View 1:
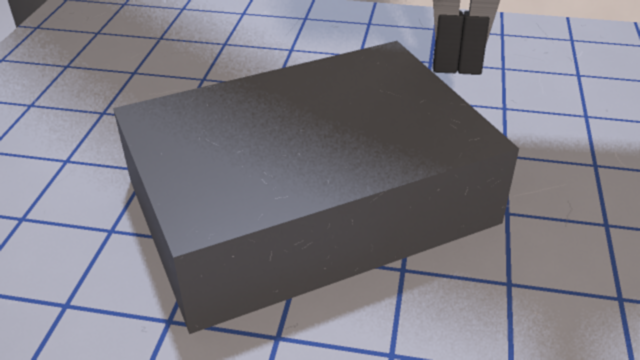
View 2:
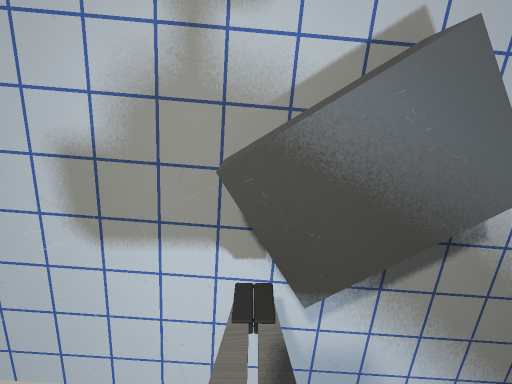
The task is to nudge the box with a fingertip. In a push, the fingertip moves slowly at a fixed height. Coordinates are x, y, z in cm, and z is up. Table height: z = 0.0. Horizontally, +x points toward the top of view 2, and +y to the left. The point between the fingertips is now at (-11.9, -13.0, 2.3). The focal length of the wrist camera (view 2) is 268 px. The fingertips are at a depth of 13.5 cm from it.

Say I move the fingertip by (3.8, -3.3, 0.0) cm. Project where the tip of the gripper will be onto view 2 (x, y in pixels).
(324, 217)

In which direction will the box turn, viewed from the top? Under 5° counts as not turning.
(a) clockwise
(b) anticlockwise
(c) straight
c

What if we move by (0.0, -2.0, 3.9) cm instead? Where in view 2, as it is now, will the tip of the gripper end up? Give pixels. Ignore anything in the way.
(308, 356)

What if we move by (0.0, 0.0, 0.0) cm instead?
(253, 288)
